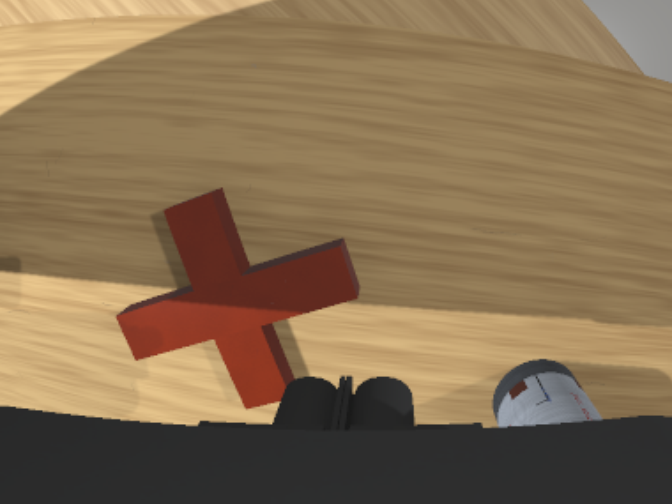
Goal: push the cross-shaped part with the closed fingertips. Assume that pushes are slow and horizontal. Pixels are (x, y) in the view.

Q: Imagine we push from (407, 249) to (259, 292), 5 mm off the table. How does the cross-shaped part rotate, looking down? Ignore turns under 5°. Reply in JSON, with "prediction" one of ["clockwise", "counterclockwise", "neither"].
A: {"prediction": "neither"}

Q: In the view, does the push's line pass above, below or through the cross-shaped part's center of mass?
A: Through it

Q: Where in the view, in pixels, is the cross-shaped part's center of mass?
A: (231, 302)
